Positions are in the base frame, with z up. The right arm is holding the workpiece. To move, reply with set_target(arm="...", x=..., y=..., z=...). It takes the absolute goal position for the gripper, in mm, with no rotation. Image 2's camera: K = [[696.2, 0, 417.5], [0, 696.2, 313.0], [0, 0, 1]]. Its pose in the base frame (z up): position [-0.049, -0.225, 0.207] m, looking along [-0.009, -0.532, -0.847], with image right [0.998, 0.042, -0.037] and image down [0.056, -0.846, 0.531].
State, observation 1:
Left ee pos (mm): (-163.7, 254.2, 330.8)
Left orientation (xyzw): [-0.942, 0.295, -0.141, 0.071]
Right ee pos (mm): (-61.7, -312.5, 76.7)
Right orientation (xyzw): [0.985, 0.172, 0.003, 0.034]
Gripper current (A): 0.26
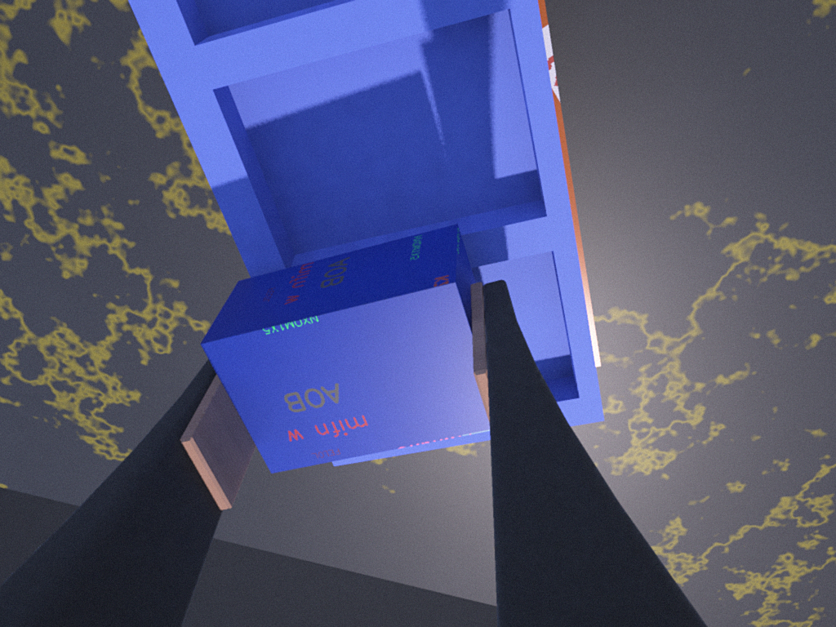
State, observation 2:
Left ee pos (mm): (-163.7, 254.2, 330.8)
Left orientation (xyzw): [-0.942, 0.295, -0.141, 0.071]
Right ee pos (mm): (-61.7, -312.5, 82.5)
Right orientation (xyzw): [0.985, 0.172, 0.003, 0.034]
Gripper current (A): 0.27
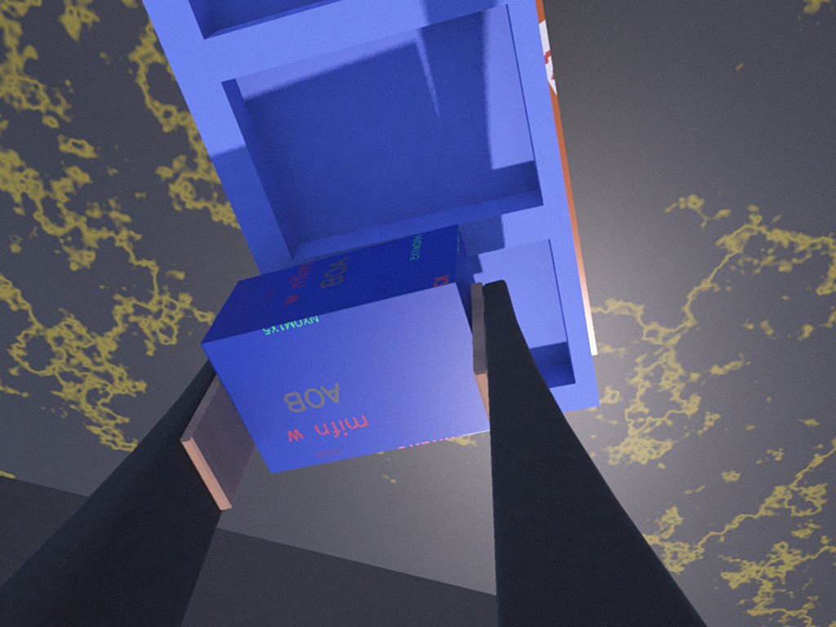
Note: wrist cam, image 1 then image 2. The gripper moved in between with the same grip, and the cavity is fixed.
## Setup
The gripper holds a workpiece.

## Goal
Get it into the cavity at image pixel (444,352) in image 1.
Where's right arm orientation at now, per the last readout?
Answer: [0.985, 0.172, 0.003, 0.034]
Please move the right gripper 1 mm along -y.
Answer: set_target(arm="right", x=-61.7, y=-313.5, z=82.5)
